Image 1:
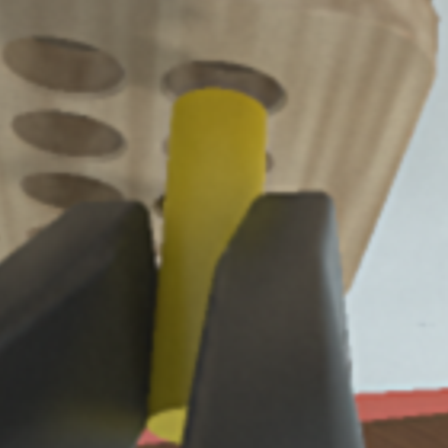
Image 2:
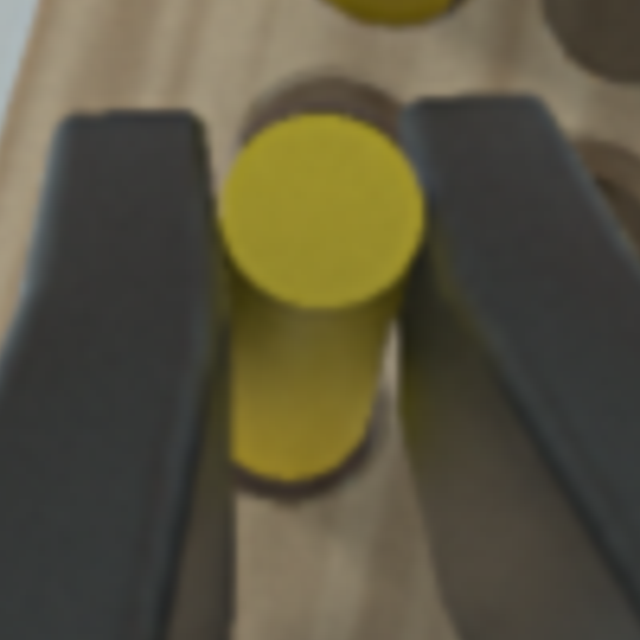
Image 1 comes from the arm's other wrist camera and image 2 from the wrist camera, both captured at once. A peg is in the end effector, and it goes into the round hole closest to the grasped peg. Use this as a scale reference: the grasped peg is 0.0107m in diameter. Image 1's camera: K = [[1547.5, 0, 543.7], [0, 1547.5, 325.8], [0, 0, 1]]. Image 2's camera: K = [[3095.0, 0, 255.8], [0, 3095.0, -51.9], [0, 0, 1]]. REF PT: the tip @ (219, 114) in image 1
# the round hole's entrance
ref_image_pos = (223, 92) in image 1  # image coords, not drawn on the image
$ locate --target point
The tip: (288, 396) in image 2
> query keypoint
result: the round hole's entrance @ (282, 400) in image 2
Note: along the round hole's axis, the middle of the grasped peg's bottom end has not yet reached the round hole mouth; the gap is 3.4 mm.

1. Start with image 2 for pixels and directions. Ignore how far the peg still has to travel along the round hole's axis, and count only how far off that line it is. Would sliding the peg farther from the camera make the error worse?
No
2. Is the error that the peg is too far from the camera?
No
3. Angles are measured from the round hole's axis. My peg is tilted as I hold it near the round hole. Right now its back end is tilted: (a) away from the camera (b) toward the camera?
b
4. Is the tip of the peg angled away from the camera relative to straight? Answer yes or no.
yes
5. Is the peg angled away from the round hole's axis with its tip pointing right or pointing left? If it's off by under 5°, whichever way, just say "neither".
neither
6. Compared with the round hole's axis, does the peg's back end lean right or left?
Left
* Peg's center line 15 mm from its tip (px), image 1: (212, 231)
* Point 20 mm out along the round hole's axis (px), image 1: (207, 253)
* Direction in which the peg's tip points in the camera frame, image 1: [-0.04, -0.91, 0.41]
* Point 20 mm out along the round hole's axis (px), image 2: (316, 286)
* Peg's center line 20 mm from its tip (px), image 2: (304, 306)
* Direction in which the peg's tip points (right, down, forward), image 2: [-0.04, 0.39, 0.92]
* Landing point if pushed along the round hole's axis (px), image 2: (283, 414)
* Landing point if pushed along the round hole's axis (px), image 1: (222, 88)
